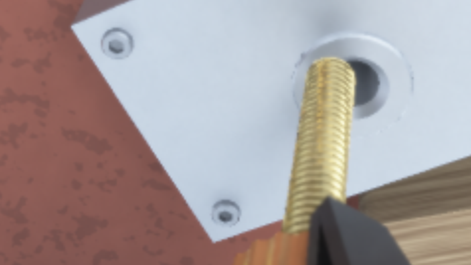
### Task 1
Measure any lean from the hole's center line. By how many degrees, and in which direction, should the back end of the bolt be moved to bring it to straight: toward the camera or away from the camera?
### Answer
2°, toward the camera
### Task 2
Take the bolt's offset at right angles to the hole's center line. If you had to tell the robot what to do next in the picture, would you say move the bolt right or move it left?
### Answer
I'd say move it right.
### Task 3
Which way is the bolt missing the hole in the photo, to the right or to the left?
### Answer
It's missing it to the left.
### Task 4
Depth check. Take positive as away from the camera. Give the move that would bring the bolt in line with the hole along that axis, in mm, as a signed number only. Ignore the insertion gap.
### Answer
+2.3
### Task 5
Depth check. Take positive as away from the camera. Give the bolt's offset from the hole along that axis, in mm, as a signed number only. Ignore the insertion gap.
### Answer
-2.3
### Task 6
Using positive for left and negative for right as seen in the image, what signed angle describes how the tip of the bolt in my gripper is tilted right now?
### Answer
-2°
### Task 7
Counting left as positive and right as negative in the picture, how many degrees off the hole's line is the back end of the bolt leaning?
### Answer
2°
